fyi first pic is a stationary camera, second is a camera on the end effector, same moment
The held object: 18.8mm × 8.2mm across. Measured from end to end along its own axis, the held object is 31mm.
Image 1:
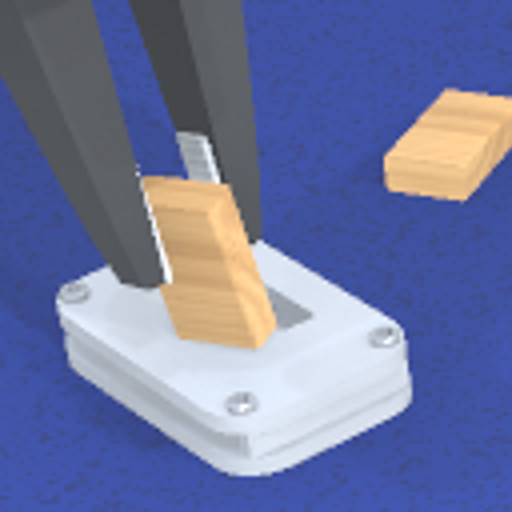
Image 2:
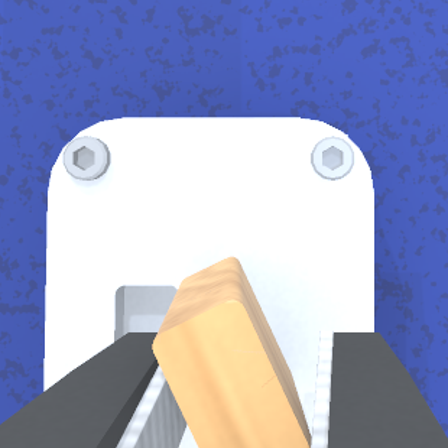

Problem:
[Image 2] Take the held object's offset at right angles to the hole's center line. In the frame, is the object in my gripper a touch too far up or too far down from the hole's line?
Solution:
up
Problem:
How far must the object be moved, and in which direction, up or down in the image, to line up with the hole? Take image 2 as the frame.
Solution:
3.7 mm down
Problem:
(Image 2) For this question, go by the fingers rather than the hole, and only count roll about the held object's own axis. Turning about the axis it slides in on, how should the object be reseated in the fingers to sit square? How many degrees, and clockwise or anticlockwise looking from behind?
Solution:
25 degrees clockwise
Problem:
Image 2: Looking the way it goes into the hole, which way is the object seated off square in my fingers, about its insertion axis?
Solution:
Counterclockwise
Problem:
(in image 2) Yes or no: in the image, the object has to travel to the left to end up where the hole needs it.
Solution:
Yes
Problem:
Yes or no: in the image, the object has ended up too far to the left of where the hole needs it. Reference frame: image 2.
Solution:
No
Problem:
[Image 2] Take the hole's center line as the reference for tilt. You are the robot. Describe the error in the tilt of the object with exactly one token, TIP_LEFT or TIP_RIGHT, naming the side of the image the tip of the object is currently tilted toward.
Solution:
TIP_LEFT
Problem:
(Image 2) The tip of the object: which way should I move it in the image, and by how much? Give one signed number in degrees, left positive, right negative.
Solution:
-10°
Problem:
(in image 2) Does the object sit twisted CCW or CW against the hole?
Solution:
It sits twisted 25° CCW.
